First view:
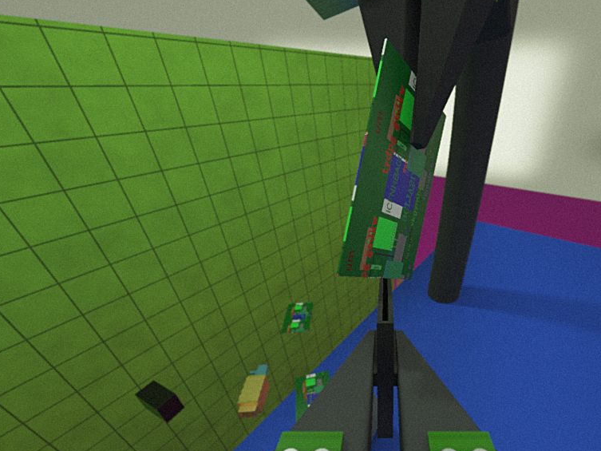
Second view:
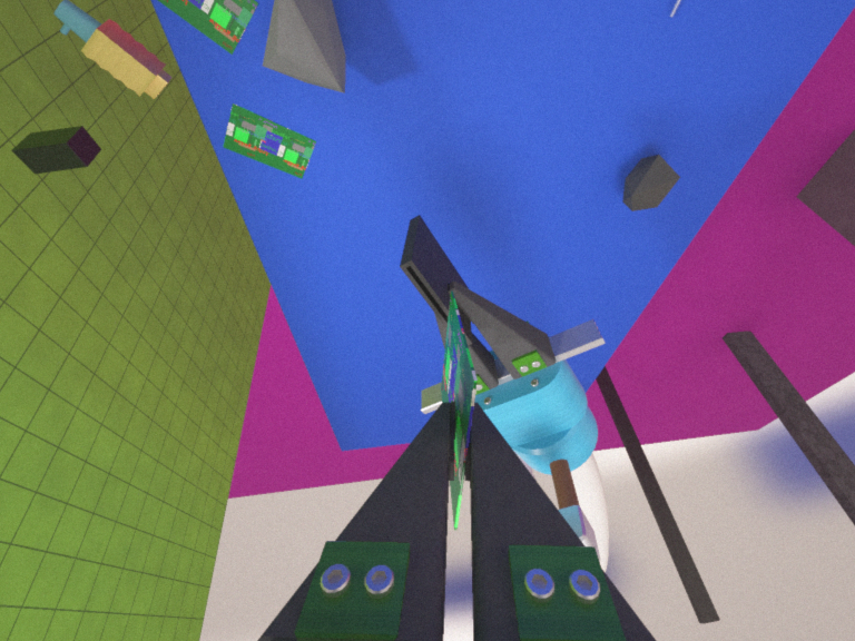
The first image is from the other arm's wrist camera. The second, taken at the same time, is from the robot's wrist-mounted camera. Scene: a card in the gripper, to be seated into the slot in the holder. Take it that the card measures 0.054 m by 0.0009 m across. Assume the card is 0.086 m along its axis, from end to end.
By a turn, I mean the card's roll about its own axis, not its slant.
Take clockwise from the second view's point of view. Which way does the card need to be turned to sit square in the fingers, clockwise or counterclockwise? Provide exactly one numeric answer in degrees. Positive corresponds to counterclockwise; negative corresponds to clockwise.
5.8
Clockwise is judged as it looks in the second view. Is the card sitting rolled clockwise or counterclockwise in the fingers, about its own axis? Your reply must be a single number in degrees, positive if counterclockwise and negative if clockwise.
-5.8
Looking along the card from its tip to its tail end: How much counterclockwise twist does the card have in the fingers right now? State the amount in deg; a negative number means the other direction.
5.8
